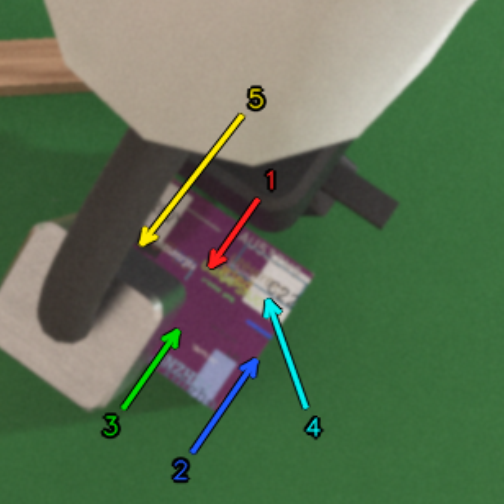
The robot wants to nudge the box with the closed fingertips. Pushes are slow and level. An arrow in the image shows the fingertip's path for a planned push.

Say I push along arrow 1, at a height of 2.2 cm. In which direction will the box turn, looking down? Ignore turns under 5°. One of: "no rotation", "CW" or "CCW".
no rotation

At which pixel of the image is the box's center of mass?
[192, 292]

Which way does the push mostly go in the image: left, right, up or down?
down
